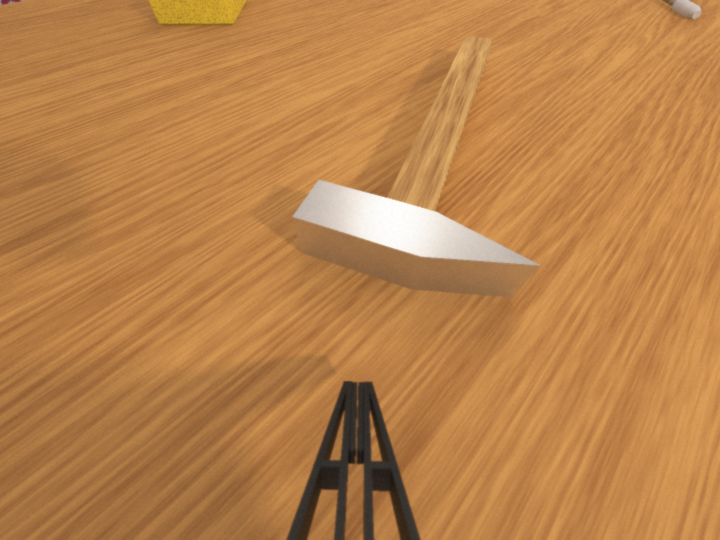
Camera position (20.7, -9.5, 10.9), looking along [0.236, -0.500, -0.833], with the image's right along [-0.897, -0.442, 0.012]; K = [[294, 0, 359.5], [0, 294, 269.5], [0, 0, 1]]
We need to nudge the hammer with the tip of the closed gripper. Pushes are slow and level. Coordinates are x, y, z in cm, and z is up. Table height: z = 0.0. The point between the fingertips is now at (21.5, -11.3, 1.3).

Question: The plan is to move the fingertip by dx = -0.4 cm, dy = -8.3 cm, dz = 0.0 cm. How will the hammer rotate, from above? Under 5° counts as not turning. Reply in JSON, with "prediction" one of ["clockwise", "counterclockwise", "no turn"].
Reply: {"prediction": "counterclockwise"}

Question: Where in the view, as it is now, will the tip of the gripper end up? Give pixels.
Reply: (447, 216)

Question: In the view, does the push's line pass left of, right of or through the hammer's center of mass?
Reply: Right of it
